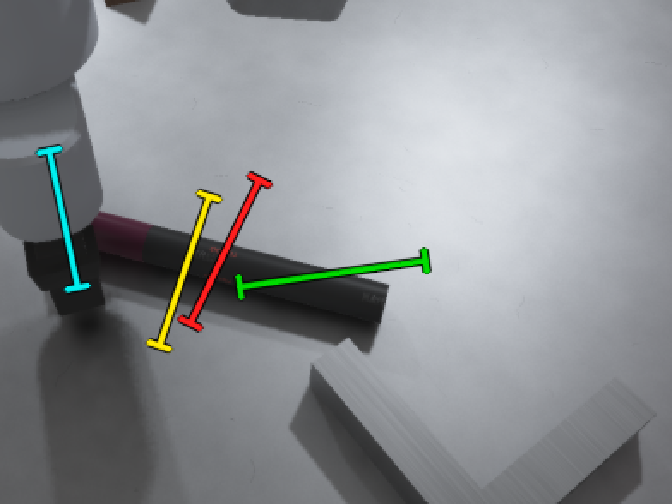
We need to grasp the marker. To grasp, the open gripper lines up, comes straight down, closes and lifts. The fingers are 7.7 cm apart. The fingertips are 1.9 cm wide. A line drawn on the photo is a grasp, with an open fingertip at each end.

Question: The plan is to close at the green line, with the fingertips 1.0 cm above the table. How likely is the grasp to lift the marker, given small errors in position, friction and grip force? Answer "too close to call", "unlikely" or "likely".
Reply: unlikely
